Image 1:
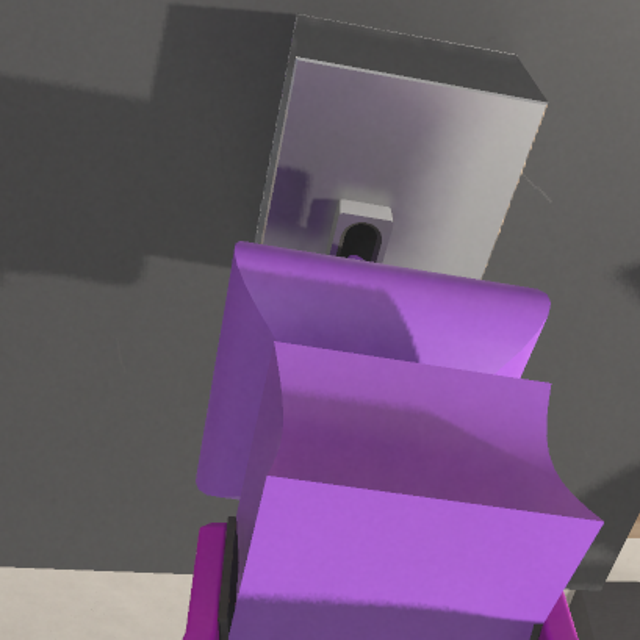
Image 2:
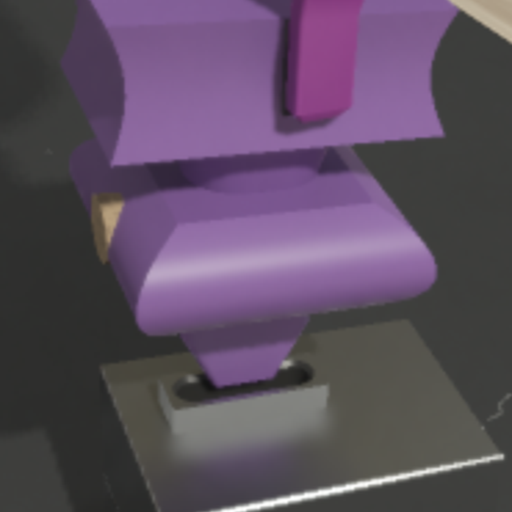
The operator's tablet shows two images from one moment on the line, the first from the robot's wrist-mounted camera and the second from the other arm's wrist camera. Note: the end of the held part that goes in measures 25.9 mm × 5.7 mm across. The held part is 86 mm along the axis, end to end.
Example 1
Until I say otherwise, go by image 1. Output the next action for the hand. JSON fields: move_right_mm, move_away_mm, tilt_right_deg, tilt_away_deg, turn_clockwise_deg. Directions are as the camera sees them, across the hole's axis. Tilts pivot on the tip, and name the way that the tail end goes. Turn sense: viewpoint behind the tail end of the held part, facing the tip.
{"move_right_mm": 0.5, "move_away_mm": 0.0, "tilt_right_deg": 0, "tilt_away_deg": 0, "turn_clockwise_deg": 0}
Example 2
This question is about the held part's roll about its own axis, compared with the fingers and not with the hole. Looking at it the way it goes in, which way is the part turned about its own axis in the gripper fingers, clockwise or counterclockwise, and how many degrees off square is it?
10° clockwise
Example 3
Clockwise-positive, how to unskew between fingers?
-10°
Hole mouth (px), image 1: (350, 278)
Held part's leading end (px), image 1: (348, 279)
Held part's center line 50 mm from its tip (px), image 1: (361, 445)
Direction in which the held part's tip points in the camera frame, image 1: [0.02, -0.55, 0.84]
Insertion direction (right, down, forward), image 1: [0.01, -0.55, 0.84]
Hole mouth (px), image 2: (244, 380)
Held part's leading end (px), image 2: (243, 378)
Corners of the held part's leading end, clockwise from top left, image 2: (210, 379), (271, 369), (276, 377), (214, 387)
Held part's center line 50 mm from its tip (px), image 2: (249, 160)
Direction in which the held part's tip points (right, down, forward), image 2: [-0.14, 0.80, 0.58]
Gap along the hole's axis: 0.2 mm
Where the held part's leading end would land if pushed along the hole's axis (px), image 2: (243, 378)
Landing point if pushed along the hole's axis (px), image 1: (348, 278)
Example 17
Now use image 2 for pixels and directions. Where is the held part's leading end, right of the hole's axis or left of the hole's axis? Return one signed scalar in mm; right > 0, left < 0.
-0.3
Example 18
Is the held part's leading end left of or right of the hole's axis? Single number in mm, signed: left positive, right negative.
0.3
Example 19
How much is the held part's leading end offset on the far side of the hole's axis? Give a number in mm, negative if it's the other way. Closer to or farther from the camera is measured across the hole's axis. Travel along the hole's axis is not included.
0.5
